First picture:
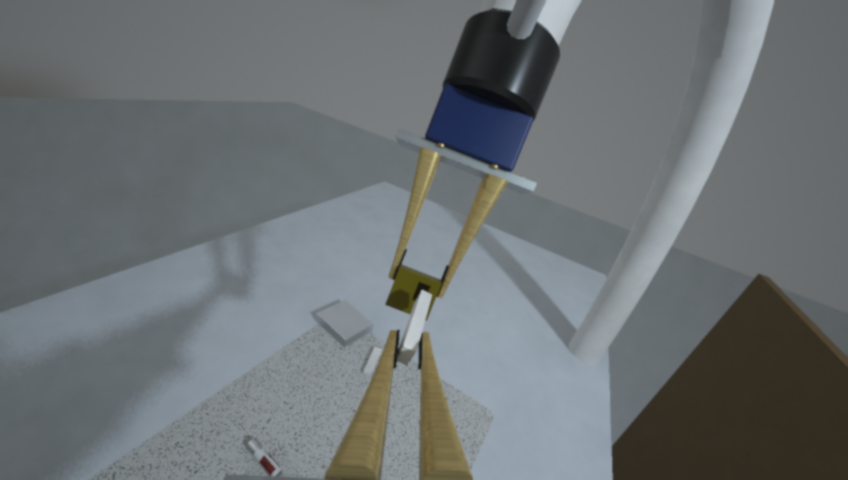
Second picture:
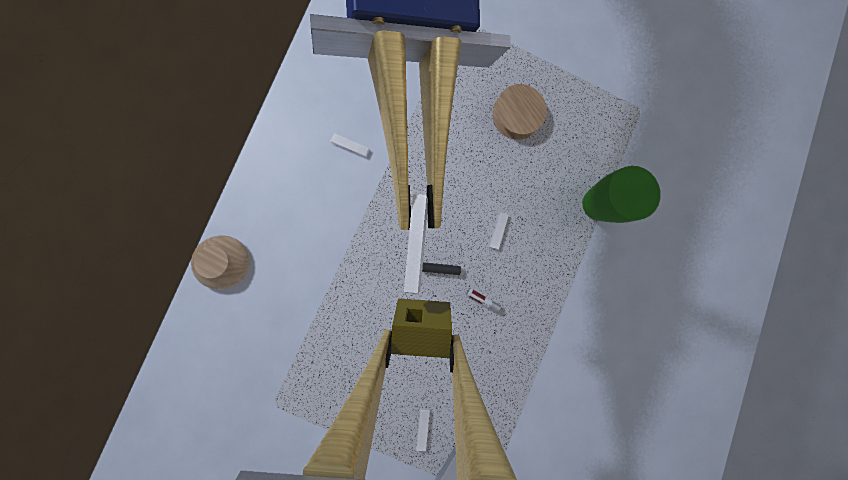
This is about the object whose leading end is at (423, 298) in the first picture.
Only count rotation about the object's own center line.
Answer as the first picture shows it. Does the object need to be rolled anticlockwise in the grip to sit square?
yes
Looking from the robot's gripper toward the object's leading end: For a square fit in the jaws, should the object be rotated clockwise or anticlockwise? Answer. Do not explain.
anticlockwise
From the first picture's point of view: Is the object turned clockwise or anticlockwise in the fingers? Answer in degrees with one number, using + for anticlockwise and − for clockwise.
-21
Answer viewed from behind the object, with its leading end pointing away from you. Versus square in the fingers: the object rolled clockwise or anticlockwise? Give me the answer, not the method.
clockwise
